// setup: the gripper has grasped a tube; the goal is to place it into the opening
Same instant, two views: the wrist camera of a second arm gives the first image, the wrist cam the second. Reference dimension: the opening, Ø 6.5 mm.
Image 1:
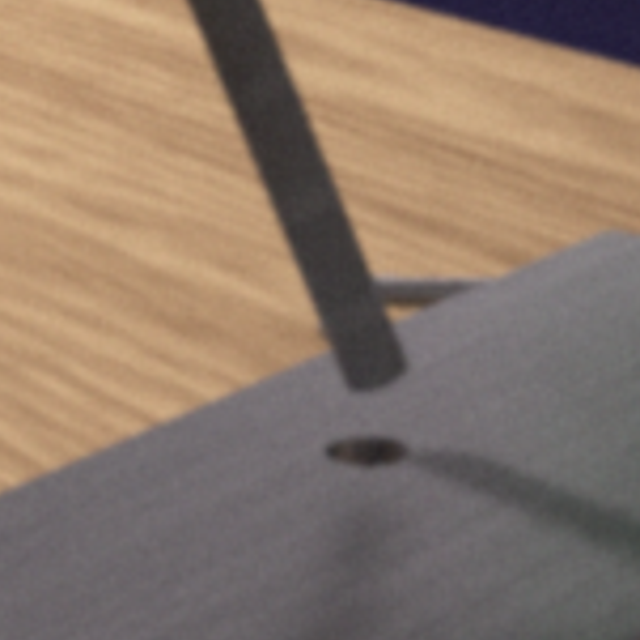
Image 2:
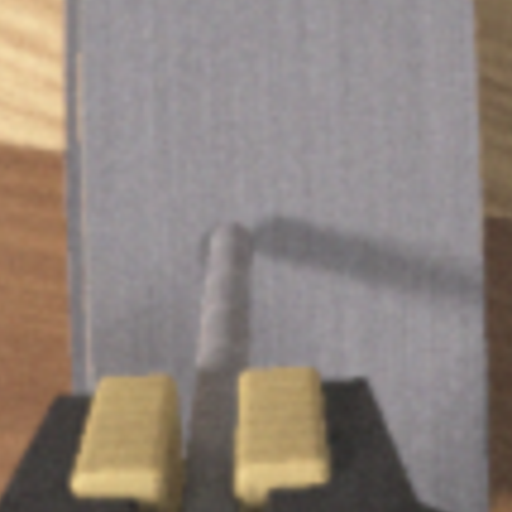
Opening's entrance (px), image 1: [368, 451]
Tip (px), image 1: [377, 375]
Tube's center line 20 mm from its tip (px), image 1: [280, 137]
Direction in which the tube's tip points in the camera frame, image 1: [0.39, 0.83, 0.41]
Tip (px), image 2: [232, 242]
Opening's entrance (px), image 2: [225, 251]
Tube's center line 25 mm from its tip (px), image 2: [225, 329]
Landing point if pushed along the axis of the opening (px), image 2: [223, 240]
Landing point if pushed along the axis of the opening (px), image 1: [376, 445]

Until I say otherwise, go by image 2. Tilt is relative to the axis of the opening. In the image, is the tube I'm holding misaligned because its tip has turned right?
Yes

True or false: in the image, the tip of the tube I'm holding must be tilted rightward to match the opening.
False

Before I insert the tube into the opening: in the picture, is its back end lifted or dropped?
Dropped

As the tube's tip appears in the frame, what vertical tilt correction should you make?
Tip tilted down

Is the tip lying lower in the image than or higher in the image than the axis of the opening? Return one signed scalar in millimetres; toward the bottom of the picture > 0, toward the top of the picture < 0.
-1.3
